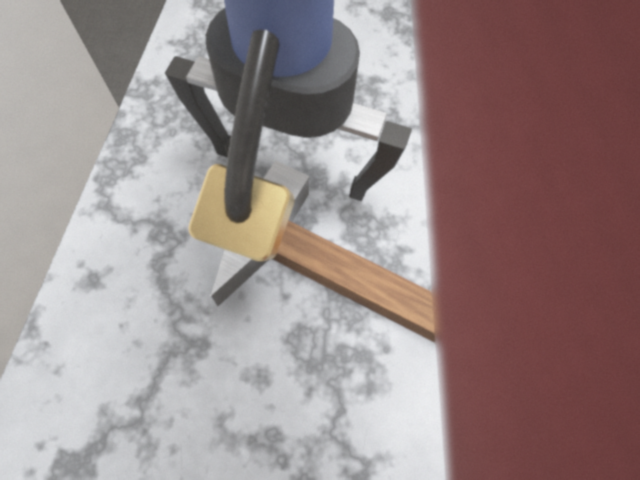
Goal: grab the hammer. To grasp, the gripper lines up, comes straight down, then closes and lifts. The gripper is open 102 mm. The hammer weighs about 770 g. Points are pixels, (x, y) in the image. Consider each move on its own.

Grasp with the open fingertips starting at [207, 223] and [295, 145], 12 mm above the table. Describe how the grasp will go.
The fingers miss it, and close on air.

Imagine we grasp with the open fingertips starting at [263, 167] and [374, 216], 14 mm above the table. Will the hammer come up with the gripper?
No
